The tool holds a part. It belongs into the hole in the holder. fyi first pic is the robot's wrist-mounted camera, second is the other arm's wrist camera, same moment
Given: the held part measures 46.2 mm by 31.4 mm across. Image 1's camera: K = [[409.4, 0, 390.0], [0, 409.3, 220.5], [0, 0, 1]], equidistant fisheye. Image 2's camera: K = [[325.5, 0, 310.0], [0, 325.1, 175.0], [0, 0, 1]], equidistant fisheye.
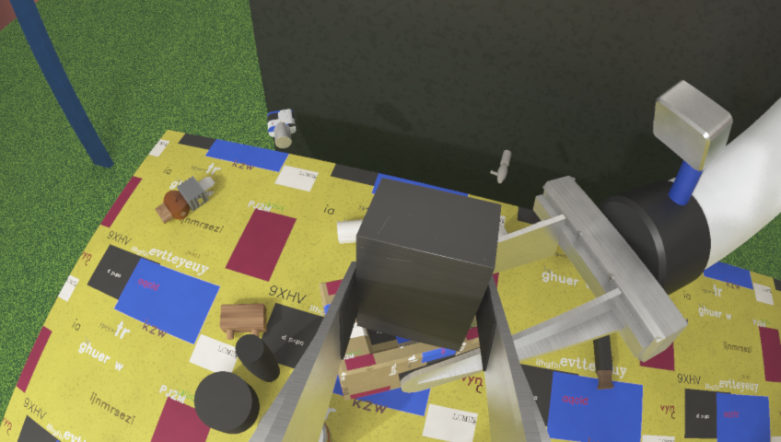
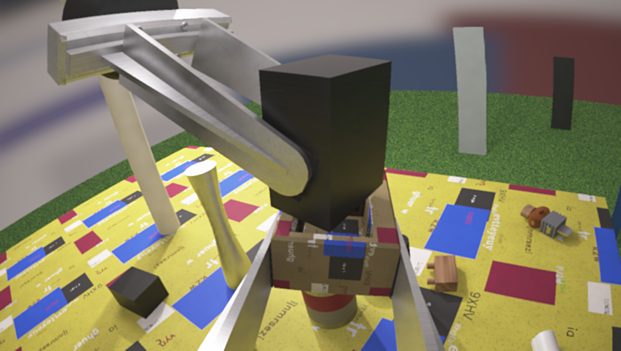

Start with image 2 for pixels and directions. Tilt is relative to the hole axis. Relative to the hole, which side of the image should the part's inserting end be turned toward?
Left

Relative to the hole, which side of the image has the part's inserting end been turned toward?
Right

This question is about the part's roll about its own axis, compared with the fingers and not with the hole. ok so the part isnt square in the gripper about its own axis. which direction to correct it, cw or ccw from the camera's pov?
ccw

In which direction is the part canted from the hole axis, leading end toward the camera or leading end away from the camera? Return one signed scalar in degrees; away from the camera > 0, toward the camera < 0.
1

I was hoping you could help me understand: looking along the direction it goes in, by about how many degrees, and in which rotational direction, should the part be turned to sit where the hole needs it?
31° counterclockwise

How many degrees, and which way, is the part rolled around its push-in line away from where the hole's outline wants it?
31° clockwise.

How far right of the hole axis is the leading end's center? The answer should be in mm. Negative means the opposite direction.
-3.1

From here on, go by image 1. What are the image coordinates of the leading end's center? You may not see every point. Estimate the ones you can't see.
(415,310)

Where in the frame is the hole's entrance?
(413,308)

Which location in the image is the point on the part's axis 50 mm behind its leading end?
(430,237)

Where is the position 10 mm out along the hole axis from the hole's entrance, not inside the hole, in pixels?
(414,296)

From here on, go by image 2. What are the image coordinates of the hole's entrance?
(336,201)

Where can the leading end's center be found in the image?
(330,194)

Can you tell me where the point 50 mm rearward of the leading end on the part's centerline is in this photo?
(330,87)

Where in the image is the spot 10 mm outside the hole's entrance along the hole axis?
(337,182)

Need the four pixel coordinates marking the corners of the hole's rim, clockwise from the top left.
(307,175), (368,179), (373,234), (294,229)

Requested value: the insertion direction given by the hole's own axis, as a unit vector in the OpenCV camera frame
[-0.02, 0.88, 0.47]

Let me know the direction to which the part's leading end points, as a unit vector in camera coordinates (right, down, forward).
[0.02, 0.88, 0.48]

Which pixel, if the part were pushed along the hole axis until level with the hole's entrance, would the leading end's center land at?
(329,200)

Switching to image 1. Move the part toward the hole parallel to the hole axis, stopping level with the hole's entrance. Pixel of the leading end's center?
(415,314)

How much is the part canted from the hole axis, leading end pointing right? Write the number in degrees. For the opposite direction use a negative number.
-2

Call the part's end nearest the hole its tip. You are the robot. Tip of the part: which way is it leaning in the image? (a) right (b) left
b
